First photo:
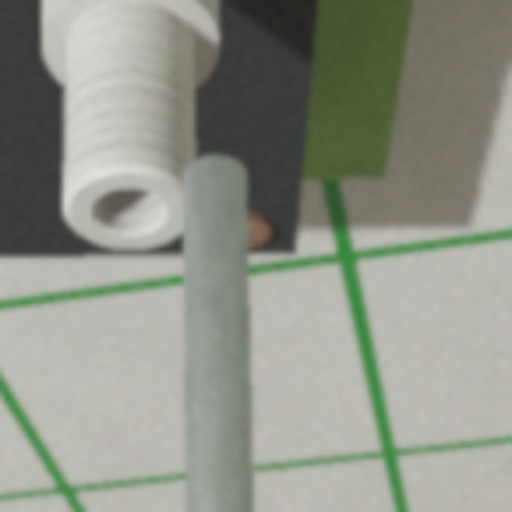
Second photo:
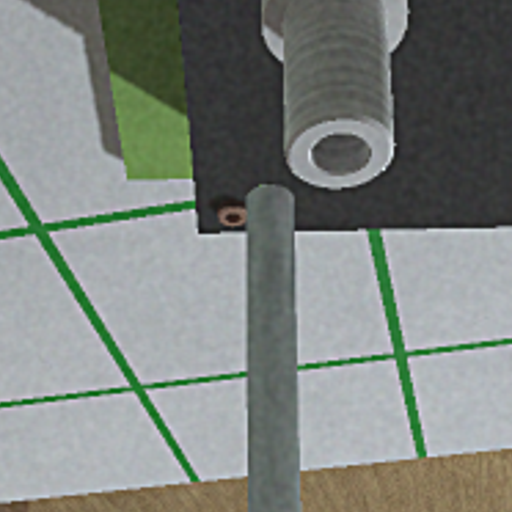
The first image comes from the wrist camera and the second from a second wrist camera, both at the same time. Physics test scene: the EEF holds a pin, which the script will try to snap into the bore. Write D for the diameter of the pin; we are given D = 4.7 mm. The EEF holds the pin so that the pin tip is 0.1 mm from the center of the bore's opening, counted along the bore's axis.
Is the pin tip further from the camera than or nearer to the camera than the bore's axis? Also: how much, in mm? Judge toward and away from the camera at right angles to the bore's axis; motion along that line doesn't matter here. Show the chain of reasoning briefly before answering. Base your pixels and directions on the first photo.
The first photo: tip at [214, 168], bore at [129, 213]
The second photo: tip at [269, 194], bore at [339, 155]
Let g be the gap along the axis, d the offset away from the first photo's camera, and s the offset to the right in the first photo
s ≈ 6.4 mm
In the first photo it looks -3.2 mm out along the axis: 0.8 g + 0.6 d - 0.02 s = -3.2
In the second photo it looks 3.1 mm out along the axis: 0.77 g - 0.63 d - 0.06 s = 3.1
Solving: g = 0.2 mm, d = -5.3 mm
Final answer: 5.3 mm nearer
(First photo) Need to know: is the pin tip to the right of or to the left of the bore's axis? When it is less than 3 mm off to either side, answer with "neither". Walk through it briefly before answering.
Tip at [214, 168], bore at [129, 213]
Gap along the axis ≈ 0.1 mm
Pushed straight in, it lands at [214, 167]
Its miss has a component of 85.5 px to the right
Scale that way ≈ 13.41 px/mm
Offset = 85.5 / 13.41 = 6.4 mm
Final answer: Right
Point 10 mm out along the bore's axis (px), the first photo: [128, 326]
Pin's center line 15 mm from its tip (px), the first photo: [217, 346]
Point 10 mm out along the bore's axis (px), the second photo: [343, 246]
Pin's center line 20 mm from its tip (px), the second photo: [272, 376]
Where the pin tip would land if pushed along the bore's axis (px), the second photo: [269, 193]
